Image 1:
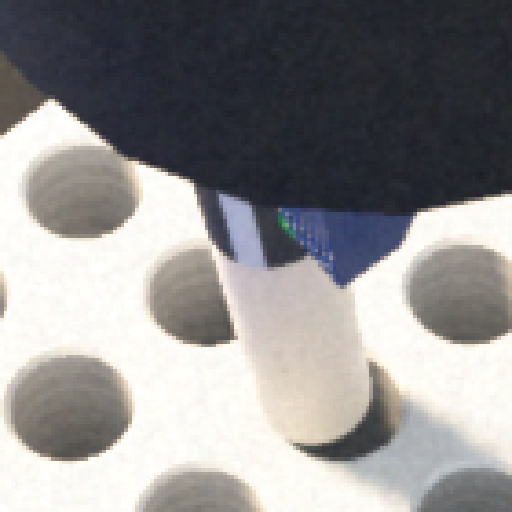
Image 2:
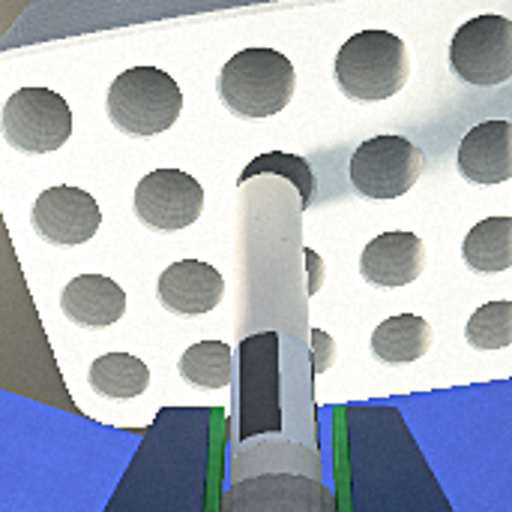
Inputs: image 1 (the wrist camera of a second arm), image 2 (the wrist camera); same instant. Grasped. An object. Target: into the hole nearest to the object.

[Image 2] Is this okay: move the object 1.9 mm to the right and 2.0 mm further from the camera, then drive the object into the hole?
No. That move goes the wrong way. Tilt the object's rear end 8 deg nearer to the camera, pivoting on its tip. Shift the object 1.9 mm to the right and 2.0 mm nearer to the camera. Then push it straight in.
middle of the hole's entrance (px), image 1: (340, 402)
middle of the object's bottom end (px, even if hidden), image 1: (314, 395)
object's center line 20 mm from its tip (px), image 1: (293, 307)
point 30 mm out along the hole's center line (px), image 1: (343, 241)
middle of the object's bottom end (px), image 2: (266, 197)
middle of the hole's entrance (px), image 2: (276, 185)
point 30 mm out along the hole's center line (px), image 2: (279, 279)
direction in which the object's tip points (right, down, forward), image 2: [-0.03, -0.65, 0.76]
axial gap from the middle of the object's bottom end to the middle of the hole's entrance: 1.0 mm
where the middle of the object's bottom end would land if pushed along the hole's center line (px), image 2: (266, 195)
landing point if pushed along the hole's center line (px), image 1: (314, 399)
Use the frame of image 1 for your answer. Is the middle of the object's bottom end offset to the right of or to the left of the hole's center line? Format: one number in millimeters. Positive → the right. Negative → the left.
-2.8
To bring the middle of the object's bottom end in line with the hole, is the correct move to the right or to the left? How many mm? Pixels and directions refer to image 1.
2.8 mm right
